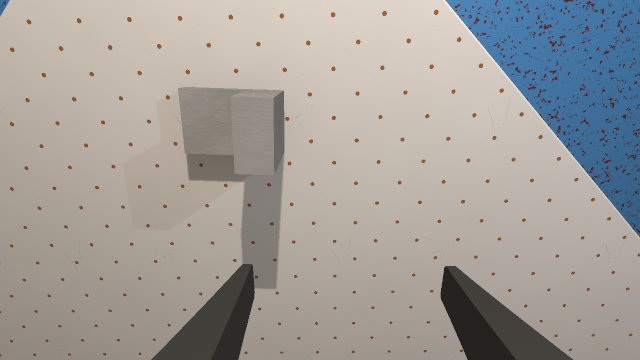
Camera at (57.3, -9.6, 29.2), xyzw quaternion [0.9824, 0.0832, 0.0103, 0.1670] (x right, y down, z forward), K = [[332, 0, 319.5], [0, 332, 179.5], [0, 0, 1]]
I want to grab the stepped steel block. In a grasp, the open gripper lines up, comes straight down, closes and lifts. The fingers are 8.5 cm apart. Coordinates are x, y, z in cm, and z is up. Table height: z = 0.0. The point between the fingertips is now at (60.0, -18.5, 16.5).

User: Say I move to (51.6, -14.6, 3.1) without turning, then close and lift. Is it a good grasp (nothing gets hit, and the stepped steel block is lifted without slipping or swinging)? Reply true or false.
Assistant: true
